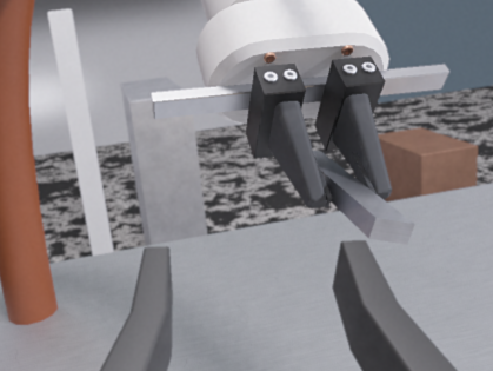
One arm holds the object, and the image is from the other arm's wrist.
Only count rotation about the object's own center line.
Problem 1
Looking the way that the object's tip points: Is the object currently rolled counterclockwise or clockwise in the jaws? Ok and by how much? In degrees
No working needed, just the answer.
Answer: 17° counterclockwise
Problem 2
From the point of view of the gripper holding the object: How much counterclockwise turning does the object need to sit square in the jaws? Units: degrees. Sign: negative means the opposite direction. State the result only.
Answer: -17
